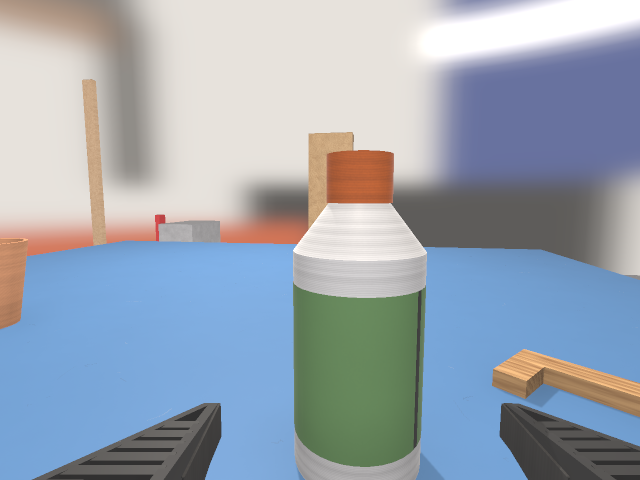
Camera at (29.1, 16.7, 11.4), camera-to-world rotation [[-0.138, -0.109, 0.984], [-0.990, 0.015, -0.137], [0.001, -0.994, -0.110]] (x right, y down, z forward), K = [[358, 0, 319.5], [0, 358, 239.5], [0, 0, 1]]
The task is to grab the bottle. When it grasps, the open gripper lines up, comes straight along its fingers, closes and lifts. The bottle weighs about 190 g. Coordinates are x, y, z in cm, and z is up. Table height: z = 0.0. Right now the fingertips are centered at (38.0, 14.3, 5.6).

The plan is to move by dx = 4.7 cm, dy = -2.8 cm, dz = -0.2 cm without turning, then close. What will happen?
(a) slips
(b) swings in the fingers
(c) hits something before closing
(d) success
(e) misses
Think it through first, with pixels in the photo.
Open fingertips: (306, 349) and (490, 349)
Their height above the table: 5.3 cm
Way in: a finger hits the bottle at (305, 343).
Answer: c

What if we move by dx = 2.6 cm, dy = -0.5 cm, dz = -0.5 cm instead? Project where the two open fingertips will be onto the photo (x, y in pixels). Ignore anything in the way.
(245, 385) and (463, 385)

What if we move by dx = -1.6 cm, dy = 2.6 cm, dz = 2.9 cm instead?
(78, 345) and (441, 345)

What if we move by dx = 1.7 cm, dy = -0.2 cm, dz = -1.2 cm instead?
(236, 421) and (471, 421)

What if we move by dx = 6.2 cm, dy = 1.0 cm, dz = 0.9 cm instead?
(215, 315) and (389, 315)

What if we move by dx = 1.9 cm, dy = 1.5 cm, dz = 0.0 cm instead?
(179, 387) and (417, 387)

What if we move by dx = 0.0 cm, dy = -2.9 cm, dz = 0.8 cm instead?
(327, 384) and (597, 384)
